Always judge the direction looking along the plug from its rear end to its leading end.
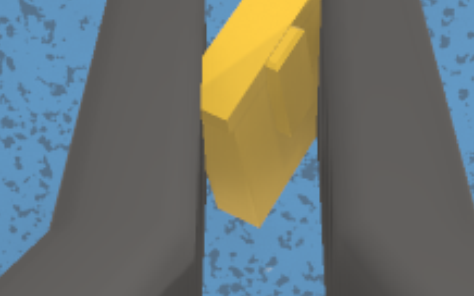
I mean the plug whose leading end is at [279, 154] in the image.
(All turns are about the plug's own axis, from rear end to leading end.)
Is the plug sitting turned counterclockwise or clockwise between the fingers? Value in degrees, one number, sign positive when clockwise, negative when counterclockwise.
+30.6

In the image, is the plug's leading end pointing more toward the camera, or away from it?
Away
